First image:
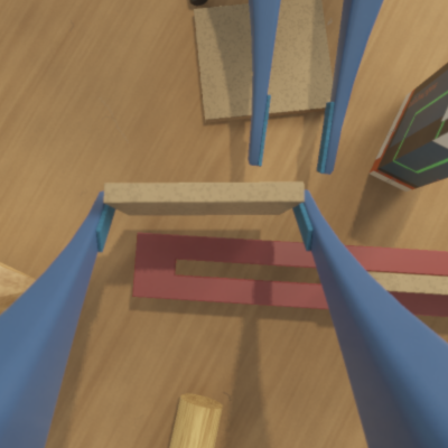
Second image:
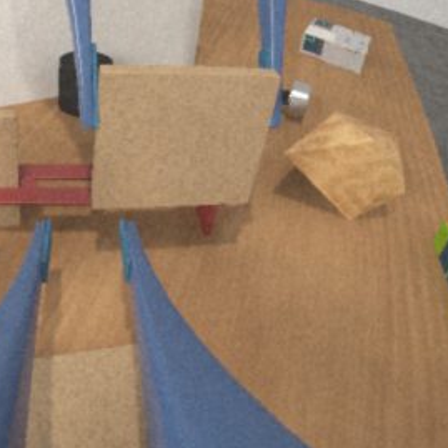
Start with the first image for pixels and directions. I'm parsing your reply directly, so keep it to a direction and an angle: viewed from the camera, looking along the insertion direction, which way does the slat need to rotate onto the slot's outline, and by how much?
clockwise 4°
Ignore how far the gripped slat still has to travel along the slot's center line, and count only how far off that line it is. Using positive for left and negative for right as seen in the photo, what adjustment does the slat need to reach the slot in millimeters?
-17.6 mm
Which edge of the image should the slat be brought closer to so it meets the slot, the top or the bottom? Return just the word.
bottom
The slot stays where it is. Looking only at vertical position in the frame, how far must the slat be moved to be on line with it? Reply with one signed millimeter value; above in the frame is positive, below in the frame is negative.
-24.2 mm
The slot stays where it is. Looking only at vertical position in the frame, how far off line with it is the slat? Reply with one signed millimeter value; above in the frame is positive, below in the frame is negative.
+24.2 mm
